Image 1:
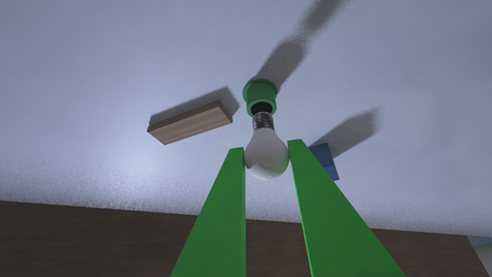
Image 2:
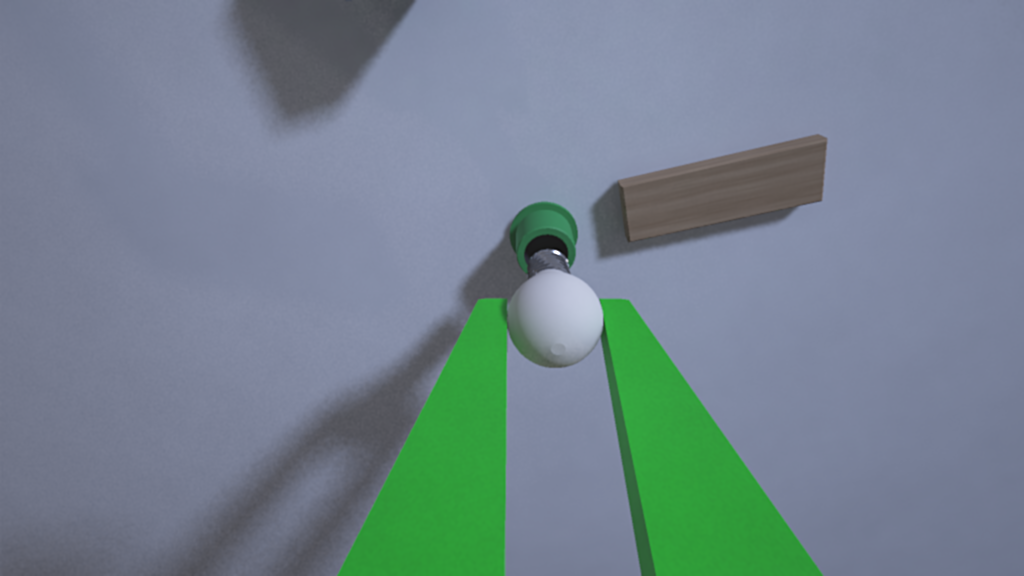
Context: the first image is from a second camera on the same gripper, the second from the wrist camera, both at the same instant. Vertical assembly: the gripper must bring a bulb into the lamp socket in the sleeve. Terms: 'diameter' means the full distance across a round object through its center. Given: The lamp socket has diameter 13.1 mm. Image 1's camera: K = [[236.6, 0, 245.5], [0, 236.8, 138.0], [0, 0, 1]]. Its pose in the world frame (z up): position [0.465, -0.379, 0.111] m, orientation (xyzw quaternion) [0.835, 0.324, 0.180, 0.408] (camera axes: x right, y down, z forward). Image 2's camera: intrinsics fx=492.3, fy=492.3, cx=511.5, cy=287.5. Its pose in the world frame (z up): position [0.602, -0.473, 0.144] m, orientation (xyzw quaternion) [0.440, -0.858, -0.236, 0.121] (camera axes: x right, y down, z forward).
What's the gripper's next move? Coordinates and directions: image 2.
It's lined up and straight, so guide it straight in.
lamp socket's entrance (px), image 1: (261, 109)
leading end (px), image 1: (262, 118)
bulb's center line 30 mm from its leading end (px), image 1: (267, 164)
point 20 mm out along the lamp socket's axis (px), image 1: (264, 136)
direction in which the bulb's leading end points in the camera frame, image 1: [-0.04, -0.80, 0.60]
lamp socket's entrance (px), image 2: (546, 254)
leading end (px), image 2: (547, 267)
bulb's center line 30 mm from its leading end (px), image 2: (555, 329)
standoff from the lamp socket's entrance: 7 mm
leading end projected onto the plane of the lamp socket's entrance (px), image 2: (546, 255)
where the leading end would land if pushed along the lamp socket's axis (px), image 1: (261, 109)
